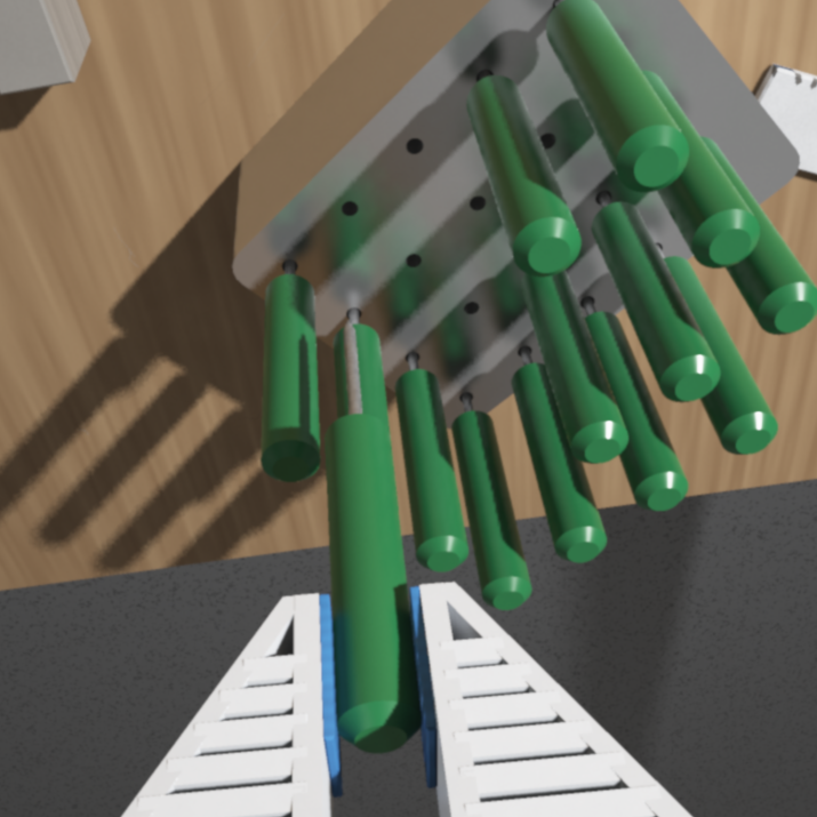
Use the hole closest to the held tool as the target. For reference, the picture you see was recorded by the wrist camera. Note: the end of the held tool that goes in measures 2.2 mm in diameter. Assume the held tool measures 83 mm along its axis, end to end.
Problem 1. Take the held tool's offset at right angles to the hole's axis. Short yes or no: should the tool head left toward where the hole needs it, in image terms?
No
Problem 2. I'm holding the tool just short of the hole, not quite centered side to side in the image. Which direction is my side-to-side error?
Leftward.
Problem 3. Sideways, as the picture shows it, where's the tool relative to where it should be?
Too far left
